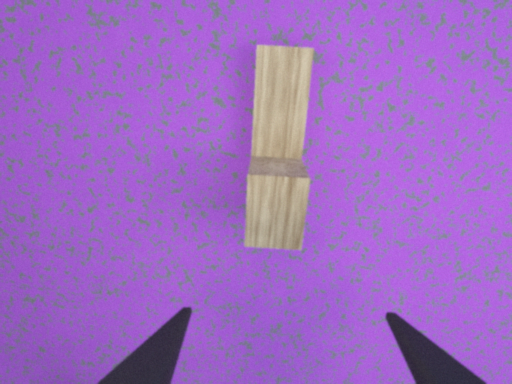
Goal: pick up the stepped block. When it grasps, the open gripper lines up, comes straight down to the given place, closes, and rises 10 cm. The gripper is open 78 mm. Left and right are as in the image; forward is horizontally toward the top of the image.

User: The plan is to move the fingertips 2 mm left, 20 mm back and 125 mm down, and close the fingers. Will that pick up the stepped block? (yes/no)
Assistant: yes

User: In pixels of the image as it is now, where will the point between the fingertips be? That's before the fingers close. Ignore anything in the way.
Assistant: (273, 219)

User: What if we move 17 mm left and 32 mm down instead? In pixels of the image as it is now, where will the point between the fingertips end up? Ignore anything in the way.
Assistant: (249, 265)

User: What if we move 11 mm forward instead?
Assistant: (288, 291)

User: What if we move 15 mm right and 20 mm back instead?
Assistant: (322, 350)

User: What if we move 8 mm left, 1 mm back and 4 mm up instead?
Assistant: (267, 322)

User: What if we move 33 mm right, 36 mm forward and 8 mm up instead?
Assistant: (392, 246)

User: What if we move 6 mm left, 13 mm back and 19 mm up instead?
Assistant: (274, 380)
